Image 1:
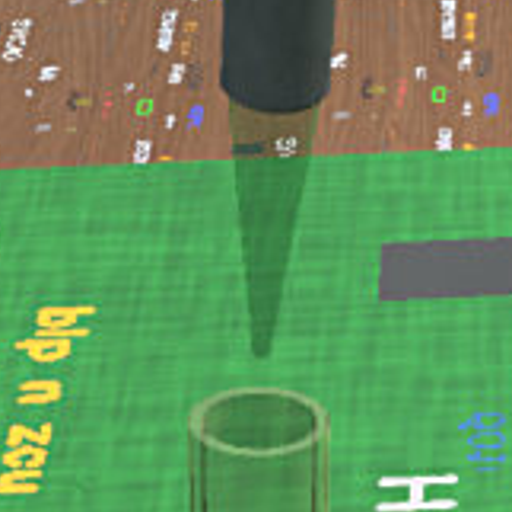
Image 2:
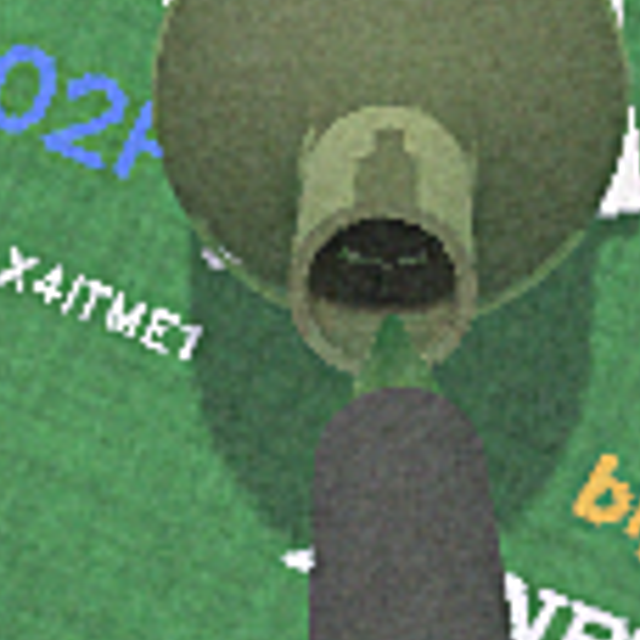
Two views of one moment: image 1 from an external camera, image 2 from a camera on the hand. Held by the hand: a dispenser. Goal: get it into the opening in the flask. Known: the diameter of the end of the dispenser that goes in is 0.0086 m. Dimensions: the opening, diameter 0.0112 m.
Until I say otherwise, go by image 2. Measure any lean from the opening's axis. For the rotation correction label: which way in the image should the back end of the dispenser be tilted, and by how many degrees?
Left, 1.6°
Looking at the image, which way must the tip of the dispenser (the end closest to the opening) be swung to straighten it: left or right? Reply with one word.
right
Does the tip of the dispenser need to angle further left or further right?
Further right
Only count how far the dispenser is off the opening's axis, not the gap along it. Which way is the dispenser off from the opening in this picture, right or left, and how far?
Right, 0.7 mm
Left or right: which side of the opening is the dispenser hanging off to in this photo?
right
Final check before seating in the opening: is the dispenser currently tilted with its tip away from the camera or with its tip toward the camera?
It is tilted with its tip 2.0° away from the camera.
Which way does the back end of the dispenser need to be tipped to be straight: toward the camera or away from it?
The back end needs to be tipped away from the camera.
